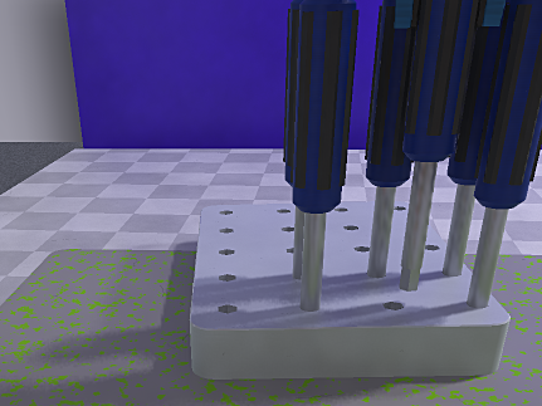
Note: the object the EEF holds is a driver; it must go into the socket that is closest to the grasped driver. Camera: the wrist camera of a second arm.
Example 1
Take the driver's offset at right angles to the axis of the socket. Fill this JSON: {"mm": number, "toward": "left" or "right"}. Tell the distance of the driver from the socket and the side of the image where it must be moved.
{"mm": 5.1, "toward": "left"}

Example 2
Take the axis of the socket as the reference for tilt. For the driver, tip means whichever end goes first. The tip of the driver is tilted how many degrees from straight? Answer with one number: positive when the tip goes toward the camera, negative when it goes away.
+2°

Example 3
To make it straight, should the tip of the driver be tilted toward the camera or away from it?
The tip should be tilted 2° away from the camera.

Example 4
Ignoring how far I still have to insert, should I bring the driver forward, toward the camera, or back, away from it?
I should bring it forward.
